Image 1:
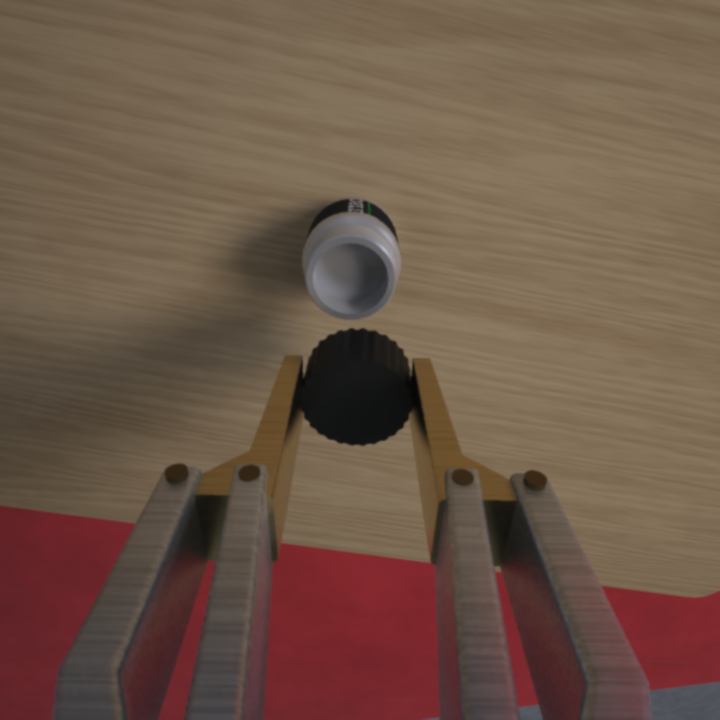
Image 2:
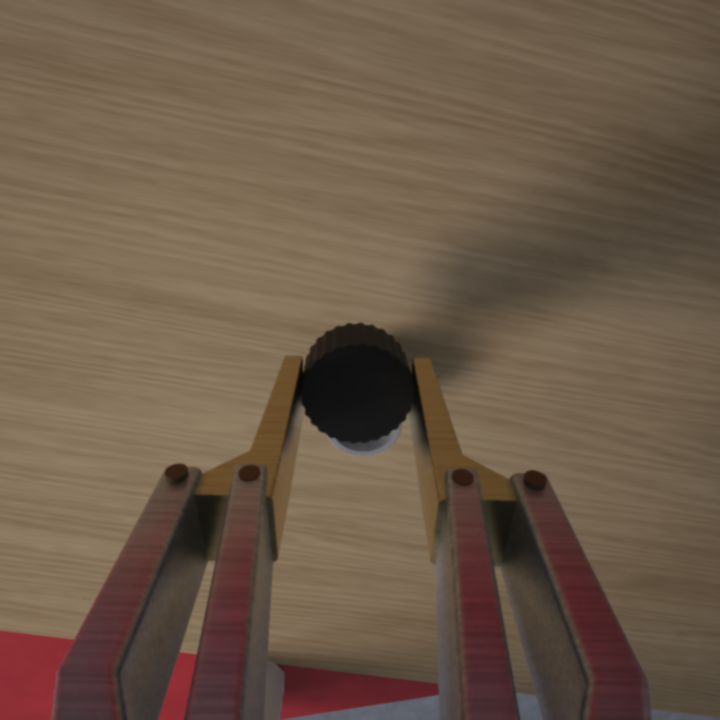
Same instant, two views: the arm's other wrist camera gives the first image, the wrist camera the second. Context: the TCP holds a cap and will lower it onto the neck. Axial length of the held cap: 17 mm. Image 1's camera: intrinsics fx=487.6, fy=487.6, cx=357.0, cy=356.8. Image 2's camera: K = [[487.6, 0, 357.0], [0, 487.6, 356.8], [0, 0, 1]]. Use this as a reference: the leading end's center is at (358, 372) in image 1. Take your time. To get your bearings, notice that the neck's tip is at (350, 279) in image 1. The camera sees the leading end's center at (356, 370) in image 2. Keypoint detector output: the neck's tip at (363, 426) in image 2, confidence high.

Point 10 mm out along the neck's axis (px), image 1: (350, 292)
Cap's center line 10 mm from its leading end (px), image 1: (356, 390)
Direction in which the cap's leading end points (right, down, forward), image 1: [0.05, -0.56, 0.83]
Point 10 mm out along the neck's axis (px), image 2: (363, 443)
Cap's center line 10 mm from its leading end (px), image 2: (357, 385)
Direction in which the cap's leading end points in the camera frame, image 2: [-0.04, -0.43, 0.90]
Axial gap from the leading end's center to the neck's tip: 9.0 mm
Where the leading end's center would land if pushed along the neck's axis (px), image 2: (356, 358)
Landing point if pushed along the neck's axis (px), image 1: (358, 358)
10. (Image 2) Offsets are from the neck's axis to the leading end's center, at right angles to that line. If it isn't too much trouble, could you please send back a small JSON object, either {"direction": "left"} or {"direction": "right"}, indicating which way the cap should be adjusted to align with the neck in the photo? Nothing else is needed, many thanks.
{"direction": "right"}
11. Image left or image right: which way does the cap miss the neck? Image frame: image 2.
Image left
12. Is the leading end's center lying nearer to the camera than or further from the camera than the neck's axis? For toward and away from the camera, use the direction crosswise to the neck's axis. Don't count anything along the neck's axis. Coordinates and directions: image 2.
Nearer
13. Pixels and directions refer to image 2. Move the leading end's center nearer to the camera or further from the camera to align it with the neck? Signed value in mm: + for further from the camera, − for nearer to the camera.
29.1
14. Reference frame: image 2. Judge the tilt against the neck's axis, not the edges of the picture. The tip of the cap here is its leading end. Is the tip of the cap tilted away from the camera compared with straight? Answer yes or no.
yes
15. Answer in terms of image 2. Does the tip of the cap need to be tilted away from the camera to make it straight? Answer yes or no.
no
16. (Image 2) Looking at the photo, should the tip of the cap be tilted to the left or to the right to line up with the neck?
To the right.
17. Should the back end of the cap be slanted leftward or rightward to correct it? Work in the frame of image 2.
It should be slanted leftward.
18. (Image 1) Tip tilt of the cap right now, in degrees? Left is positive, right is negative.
-2.4°
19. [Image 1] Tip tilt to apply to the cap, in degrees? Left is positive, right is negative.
+2.4°
